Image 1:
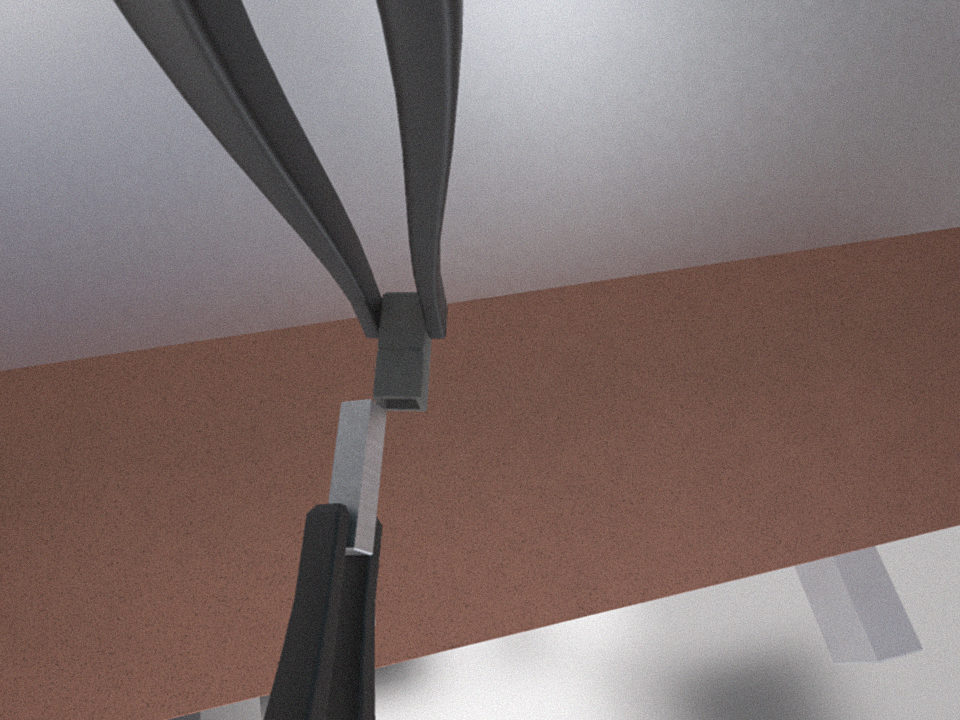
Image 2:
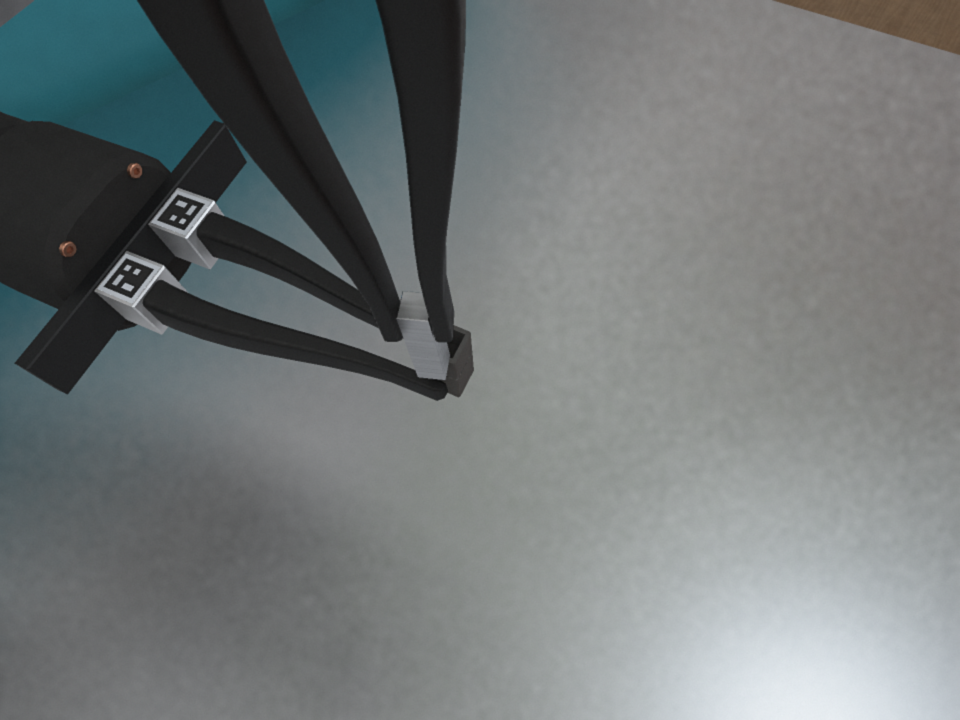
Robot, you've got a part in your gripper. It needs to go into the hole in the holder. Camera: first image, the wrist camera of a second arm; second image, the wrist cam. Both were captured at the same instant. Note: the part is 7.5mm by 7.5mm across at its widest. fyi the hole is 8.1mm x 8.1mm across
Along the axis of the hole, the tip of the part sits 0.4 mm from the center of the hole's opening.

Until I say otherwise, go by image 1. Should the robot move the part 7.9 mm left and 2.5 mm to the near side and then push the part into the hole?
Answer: No. That move goes the wrong way. Swing the part's rear end 2.9° to the far side, pivoting on its leading end. Turn it 16.8° clockwise, as seen from its rear end. Move the part 7.9 mm right and 2.5 mm to the near side. Then slide it straight in.

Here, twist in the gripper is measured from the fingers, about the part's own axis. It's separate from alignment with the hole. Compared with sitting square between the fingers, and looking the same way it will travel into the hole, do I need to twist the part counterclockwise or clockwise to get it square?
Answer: counterclockwise

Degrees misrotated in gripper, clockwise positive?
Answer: +5.5°

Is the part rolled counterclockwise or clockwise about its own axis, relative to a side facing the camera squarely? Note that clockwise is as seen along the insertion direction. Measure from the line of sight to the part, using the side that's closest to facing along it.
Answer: Counterclockwise
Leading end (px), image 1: (364, 405)
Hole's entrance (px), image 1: (400, 404)
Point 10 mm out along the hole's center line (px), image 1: (396, 447)
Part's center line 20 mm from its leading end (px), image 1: (354, 494)
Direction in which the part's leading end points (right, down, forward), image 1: [0.04, -0.91, 0.41]
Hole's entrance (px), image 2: (445, 341)
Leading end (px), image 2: (434, 366)
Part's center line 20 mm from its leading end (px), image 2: (423, 331)
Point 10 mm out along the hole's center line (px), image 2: (442, 324)
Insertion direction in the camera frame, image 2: [0.03, 0.42, 0.91]
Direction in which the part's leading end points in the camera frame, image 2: [0.07, 0.44, 0.90]
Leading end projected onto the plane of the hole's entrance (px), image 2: (434, 367)
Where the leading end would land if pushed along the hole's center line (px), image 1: (364, 404)

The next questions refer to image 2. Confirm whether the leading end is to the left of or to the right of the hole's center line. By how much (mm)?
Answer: 4.3 mm left

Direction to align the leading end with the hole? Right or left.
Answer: Right
